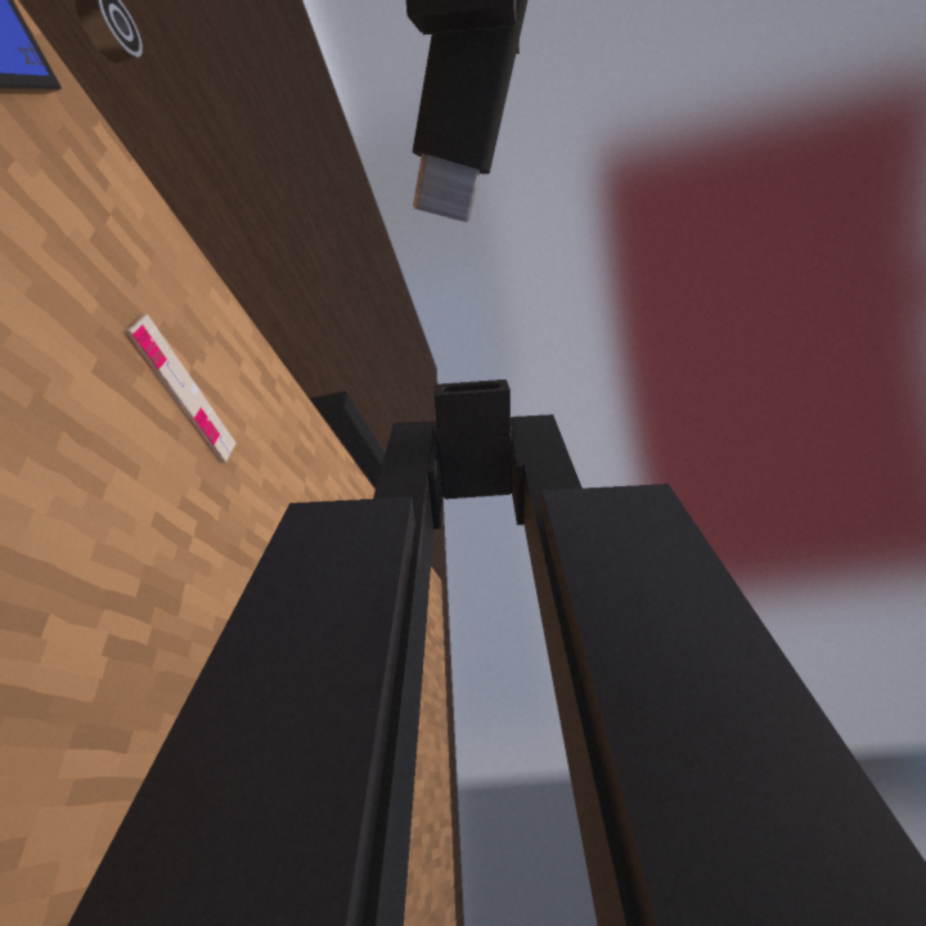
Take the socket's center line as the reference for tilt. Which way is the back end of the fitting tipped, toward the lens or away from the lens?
Away from the lens

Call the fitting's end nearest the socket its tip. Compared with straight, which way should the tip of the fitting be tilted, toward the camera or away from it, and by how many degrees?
Away from the camera, 4°

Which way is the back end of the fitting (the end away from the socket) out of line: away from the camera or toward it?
Away from the camera

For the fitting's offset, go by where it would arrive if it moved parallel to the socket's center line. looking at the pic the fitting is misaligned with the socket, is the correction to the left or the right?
to the right

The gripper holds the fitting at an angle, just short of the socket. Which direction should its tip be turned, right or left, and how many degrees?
Right, 17 degrees

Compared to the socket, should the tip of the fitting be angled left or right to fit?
Right.

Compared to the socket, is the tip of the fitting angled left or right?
Left.
